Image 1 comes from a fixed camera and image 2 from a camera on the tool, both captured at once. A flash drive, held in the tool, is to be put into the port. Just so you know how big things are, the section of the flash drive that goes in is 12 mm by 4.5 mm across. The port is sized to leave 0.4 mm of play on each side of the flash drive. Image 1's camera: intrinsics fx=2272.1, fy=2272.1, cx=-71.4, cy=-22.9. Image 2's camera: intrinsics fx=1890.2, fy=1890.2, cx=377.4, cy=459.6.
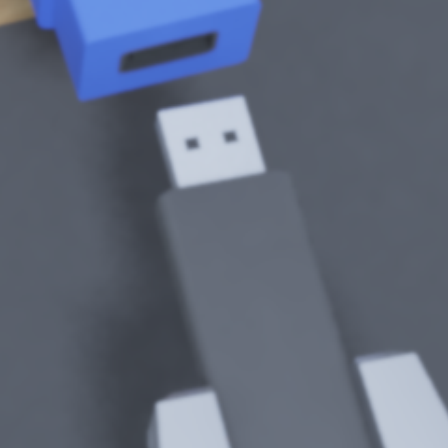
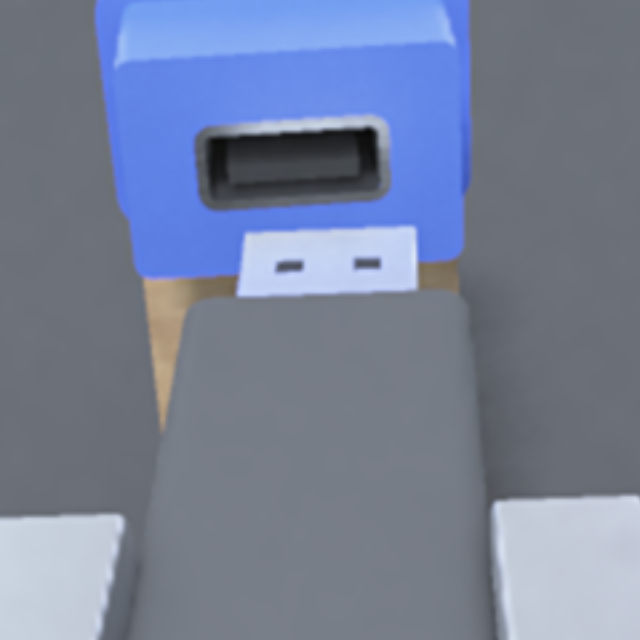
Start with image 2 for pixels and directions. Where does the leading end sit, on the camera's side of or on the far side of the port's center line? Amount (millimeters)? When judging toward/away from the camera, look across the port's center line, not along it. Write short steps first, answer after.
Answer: Image 2: leading end at (332,257), port at (293,163)
Image 1: leading end at (198,110), port at (168,52)
Let g be the gap along the axis, d the offset away from image 2's camera, and s the offset to the right in image 2
s ≈ 2.2 mm
In image 2 it looks 6.7 mm out along the axis: 0.39 g + 0.92 d - 0.02 s = 6.7
In image 1 it looks 8.9 mm out along the axis: 0.91 g + 0.41 d + 0.1 s = 8.9
Solving: g = 7.7 mm, d = 4.1 mm
So: 4.1 mm to the far side
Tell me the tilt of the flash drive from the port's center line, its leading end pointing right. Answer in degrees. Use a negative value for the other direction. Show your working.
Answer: Leading end at (332,257)
30 mm back along its center line: (321,490)
If it were straight, that would be at (355,482)
The difference has a component of 34.5 px left
At about 17.39 px/mm, that's 34.5 / 17.39 = 2.0 mm
Its back end leans asin(2.0 / 30) = 4° that way, so its leading end points right
So: +4
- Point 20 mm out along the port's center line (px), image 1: (215,180)
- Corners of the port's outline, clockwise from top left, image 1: (125,53), (214,32), (210,50), (122,71)
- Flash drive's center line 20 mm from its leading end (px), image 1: (237,243)
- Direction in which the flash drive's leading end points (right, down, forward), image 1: [-0.20, -0.86, 0.48]
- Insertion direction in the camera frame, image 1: [-0.26, -0.84, 0.48]
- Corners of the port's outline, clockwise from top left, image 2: (203,136), (378,124), (381,191), (209,202)
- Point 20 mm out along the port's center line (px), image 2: (301,285)
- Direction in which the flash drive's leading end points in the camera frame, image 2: [0.00, -0.54, 0.84]
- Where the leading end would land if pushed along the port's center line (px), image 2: (327,212)
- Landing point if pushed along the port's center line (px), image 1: (181,62)
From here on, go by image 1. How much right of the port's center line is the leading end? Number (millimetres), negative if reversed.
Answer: +1.2
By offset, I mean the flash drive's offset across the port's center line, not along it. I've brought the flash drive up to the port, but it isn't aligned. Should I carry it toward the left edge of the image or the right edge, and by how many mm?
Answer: The left edge, 1.2 mm
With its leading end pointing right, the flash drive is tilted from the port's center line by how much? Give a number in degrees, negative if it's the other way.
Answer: +4
